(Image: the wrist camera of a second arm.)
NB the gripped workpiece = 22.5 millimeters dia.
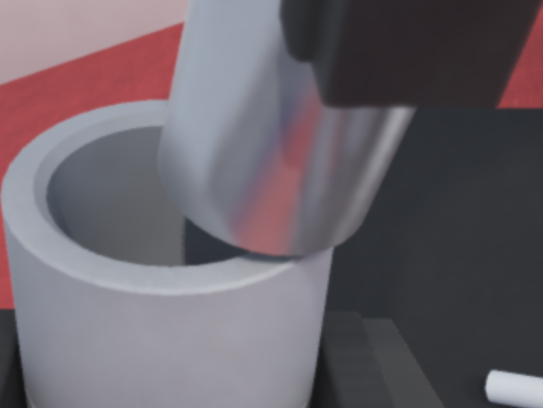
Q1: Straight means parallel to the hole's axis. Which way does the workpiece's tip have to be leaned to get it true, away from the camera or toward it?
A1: Toward

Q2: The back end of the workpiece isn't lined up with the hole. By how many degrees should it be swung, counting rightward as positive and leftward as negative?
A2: -10°

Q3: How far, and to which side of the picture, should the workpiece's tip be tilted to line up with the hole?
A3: 10° to the right

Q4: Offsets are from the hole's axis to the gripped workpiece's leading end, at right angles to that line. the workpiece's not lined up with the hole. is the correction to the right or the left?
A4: to the left

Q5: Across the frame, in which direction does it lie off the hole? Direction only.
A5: right

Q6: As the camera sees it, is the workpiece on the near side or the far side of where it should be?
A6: the near side

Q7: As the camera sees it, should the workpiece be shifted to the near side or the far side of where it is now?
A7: the far side
